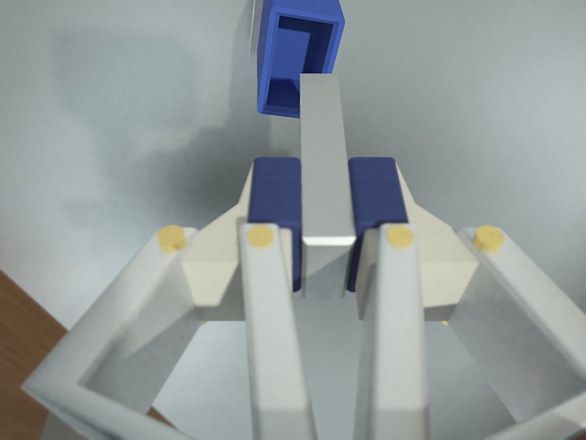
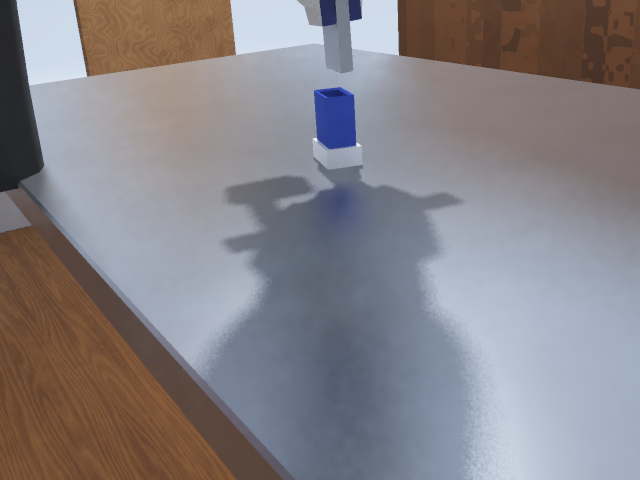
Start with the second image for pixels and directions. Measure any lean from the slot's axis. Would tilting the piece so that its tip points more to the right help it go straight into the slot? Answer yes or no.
no

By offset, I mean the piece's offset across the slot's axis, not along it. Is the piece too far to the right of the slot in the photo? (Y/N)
Y

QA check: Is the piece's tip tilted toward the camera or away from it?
The tip is tilted 4.3° away from the camera.

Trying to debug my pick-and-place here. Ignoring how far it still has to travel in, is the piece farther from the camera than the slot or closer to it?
Closer

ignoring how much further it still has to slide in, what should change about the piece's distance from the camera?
make it farther

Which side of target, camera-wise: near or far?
Near.
